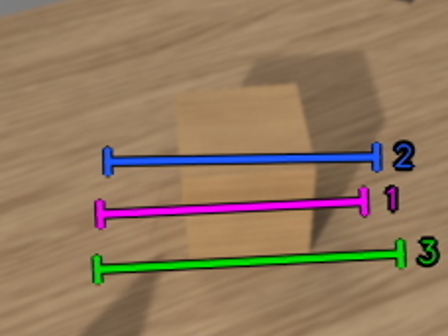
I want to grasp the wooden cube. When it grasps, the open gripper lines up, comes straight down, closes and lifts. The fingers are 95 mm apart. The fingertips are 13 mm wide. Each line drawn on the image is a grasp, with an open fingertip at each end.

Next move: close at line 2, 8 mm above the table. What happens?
It's held firmly, and lifts cleanly.
